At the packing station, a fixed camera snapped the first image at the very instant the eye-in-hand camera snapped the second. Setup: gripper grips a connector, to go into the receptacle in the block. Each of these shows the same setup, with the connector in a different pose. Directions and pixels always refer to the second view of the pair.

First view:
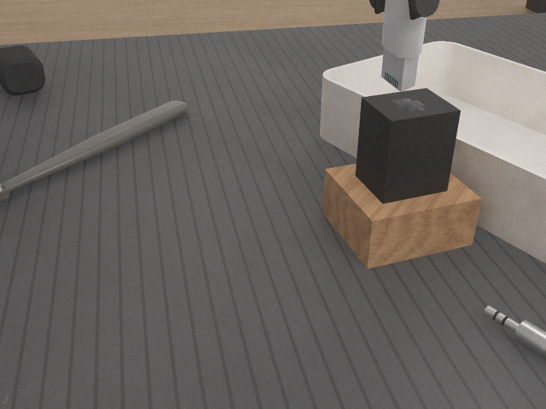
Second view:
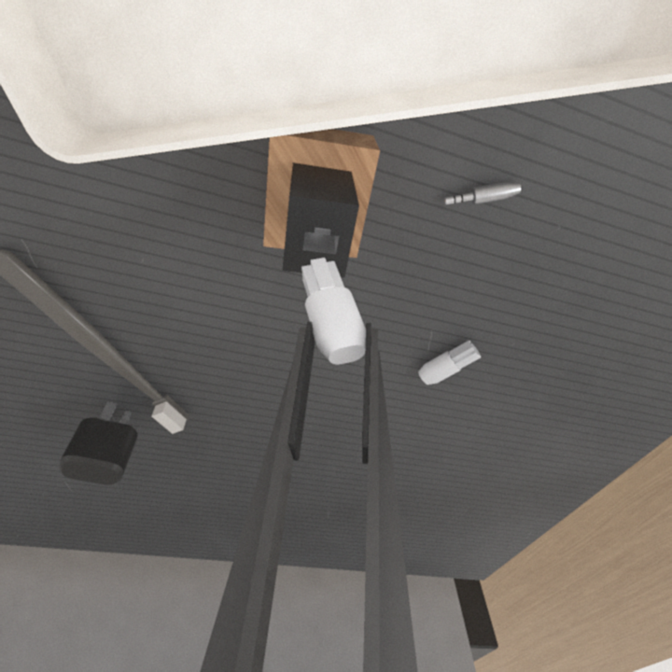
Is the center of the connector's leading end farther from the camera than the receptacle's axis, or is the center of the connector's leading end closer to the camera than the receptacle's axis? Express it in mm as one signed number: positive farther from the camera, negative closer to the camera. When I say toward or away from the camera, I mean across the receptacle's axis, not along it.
5.5
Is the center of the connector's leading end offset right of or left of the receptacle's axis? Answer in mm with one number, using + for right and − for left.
-1.2
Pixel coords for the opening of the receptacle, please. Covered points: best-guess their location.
(320, 243)

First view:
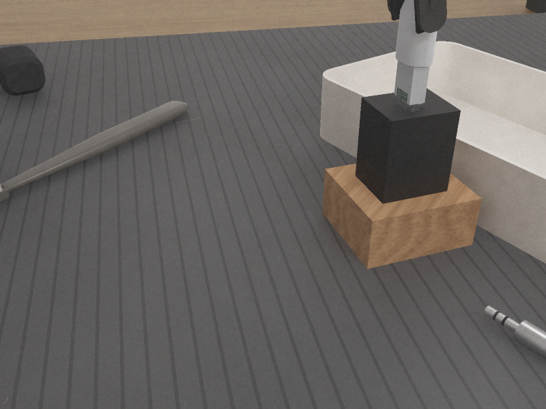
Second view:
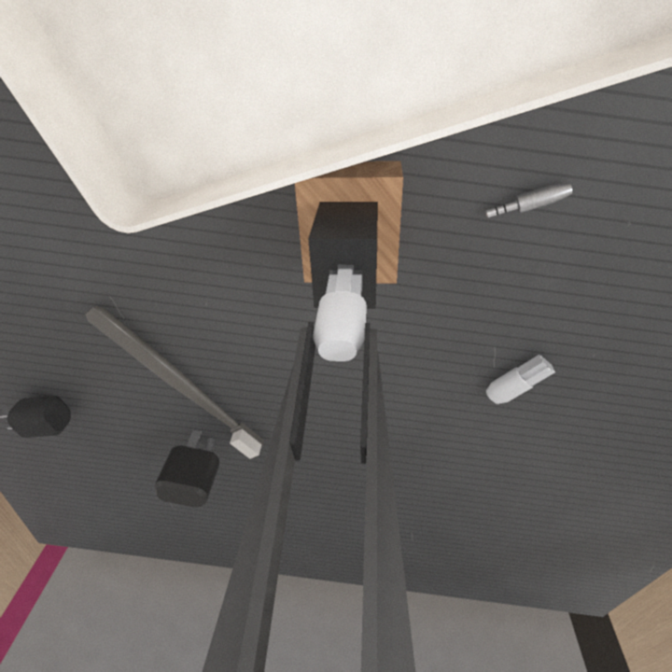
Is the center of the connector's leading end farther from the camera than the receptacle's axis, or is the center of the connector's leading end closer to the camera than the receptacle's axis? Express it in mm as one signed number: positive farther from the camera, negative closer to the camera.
0.0
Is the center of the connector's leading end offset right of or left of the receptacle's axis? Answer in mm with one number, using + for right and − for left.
0.0
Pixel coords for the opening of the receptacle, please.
(346, 278)

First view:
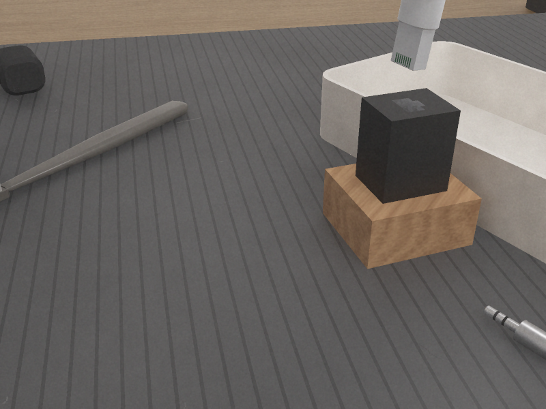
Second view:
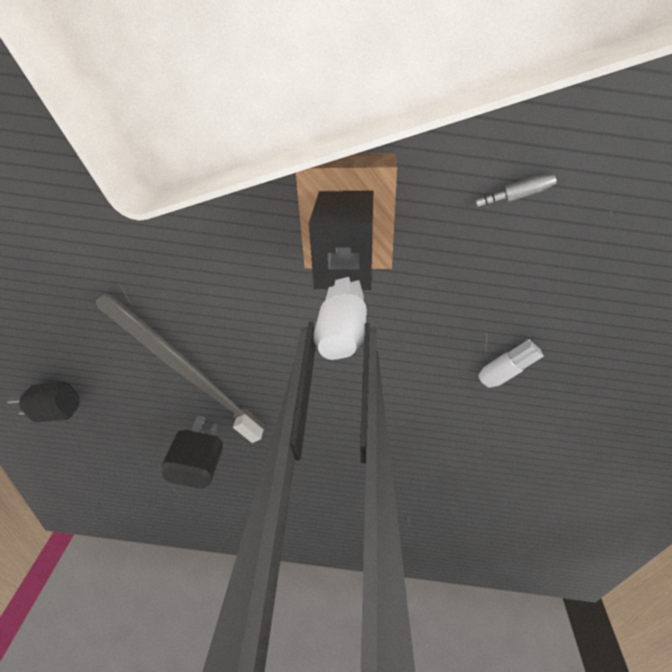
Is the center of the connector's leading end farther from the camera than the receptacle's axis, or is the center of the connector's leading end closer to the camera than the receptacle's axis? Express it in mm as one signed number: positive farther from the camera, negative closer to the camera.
3.3
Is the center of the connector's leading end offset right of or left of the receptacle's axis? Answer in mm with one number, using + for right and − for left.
2.5
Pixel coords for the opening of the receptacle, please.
(343, 261)

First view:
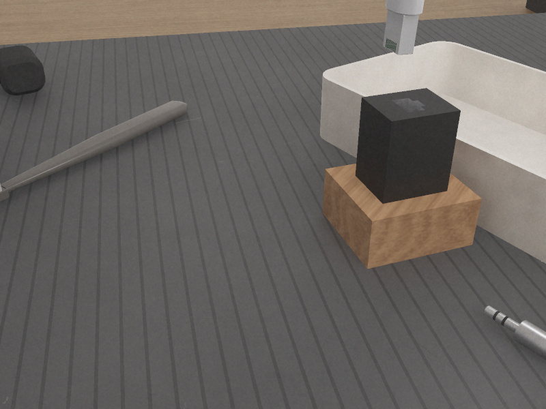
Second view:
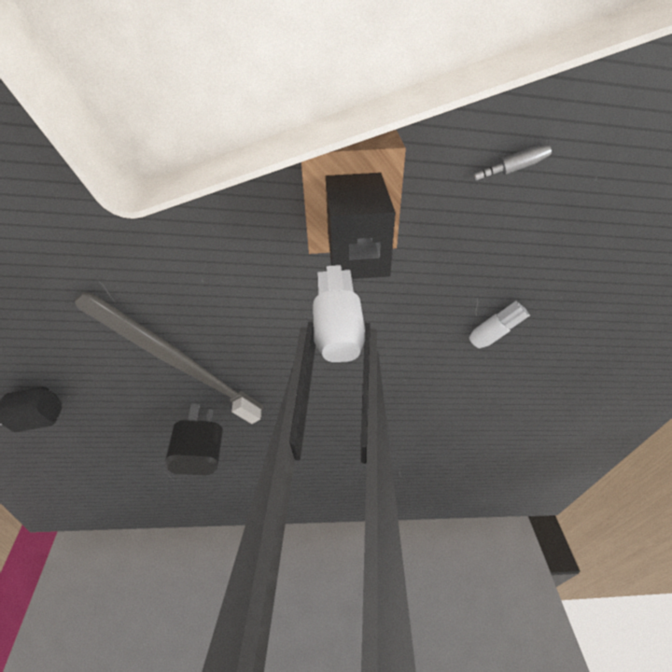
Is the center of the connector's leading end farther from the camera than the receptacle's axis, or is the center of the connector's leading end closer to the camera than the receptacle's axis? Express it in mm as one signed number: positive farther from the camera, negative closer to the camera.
-2.5
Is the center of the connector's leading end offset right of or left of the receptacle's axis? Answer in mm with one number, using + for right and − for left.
-13.0
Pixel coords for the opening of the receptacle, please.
(364, 251)

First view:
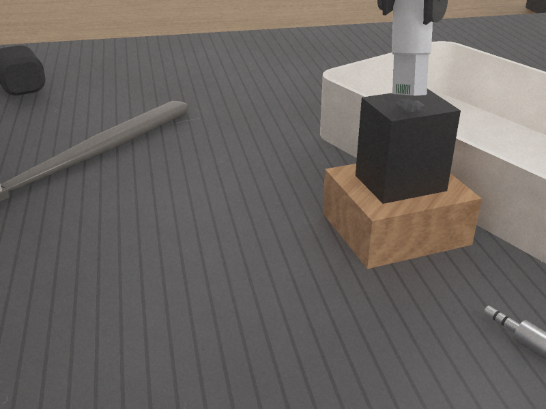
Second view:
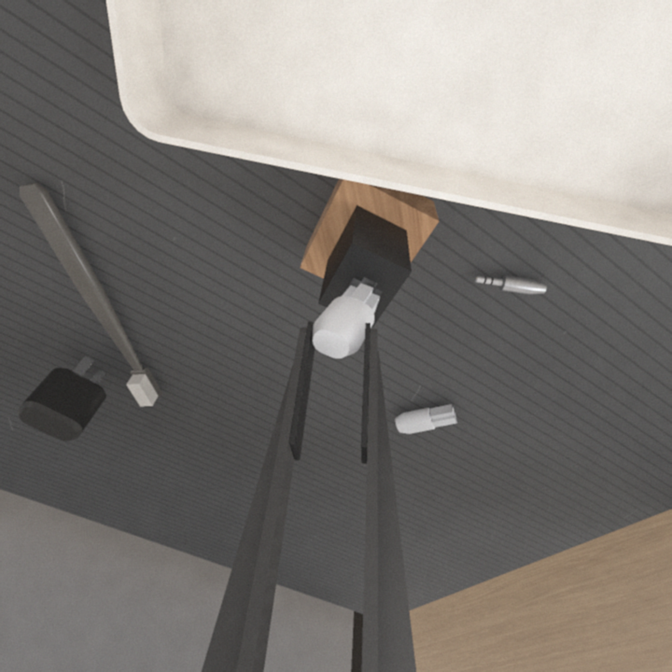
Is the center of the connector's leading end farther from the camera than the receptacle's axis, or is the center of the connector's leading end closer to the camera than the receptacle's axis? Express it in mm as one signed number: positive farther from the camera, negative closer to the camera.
0.1
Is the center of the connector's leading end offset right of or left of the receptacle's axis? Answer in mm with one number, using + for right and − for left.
-0.1
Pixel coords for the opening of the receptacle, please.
(363, 292)

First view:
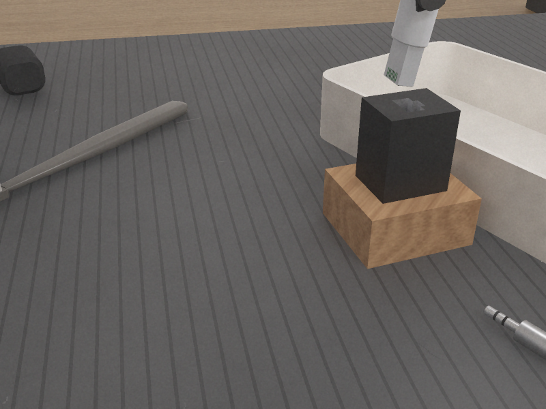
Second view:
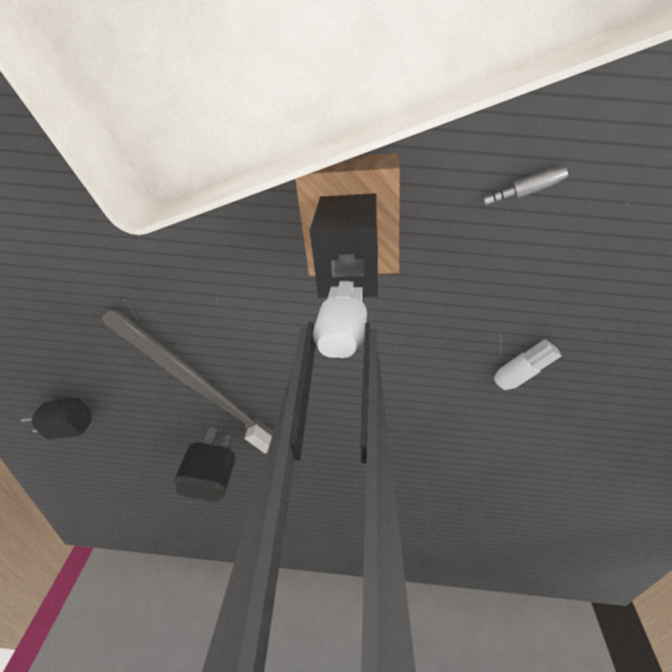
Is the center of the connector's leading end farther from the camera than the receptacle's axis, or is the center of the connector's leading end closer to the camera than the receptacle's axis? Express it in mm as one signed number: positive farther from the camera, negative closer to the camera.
5.6
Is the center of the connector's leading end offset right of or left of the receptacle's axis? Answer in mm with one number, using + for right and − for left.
0.9
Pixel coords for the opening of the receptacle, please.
(347, 268)
